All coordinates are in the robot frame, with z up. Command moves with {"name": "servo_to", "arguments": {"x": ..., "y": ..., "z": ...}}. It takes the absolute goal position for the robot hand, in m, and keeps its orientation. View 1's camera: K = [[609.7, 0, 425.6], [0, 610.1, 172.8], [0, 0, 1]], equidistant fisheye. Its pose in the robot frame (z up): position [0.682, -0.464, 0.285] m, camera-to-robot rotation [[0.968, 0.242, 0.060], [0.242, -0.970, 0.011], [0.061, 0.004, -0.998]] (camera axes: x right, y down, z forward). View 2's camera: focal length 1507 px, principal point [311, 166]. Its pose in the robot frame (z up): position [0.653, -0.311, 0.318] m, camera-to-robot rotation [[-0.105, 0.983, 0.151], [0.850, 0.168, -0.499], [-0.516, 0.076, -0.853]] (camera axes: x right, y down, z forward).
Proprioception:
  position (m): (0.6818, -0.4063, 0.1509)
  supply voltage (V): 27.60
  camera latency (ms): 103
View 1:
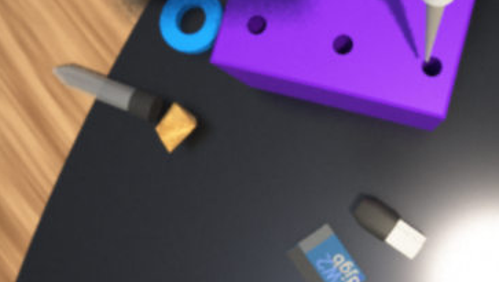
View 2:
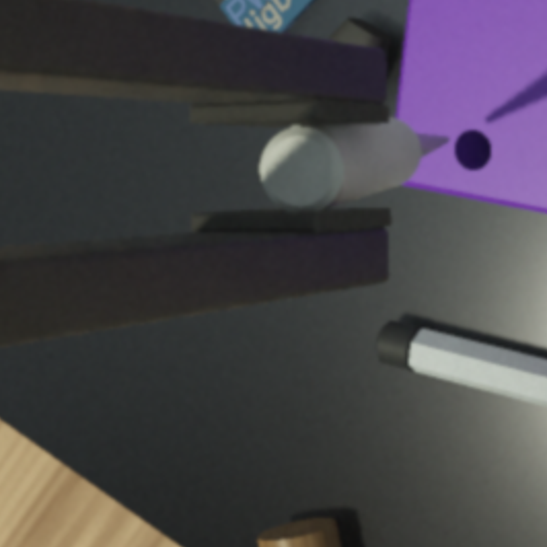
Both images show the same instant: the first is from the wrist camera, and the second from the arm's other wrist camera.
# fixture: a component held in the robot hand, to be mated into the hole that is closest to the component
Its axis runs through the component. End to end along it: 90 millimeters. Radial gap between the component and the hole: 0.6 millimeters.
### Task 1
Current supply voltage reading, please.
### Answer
27.60 V
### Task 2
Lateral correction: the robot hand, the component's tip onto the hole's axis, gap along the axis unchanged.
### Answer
{"name": "servo_to", "arguments": {"x": 0.6844, "y": -0.4060, "z": 0.1509}}
